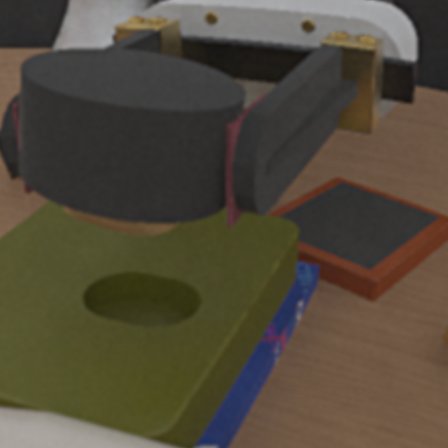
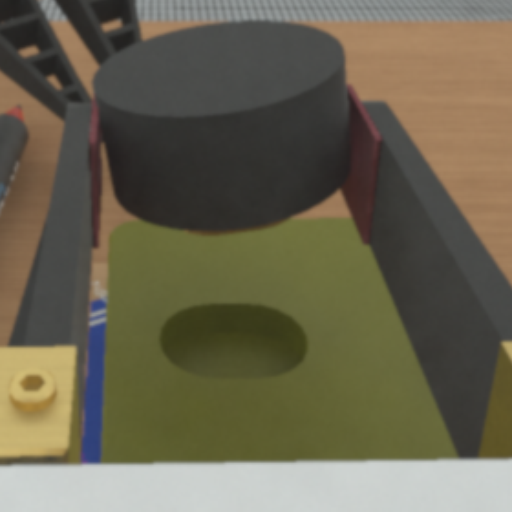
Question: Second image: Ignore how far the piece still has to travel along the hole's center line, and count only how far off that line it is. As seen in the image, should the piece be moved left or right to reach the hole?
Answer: Right
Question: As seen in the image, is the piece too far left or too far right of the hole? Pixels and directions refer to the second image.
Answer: Too far left
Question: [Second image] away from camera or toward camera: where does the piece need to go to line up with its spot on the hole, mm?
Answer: toward camera, 7.9 mm
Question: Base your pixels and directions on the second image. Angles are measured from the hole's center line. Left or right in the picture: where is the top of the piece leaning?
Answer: Left
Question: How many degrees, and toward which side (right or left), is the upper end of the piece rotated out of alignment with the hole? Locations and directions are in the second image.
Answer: 8° to the left
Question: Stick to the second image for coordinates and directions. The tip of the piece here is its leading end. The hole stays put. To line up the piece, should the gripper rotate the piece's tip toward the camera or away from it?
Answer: Rotate the tip 3° toward the camera.
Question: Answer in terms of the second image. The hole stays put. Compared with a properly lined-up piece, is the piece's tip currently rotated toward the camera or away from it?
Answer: The tip is rotated 3° away from the camera.
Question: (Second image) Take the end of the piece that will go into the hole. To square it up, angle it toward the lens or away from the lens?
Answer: Toward the lens
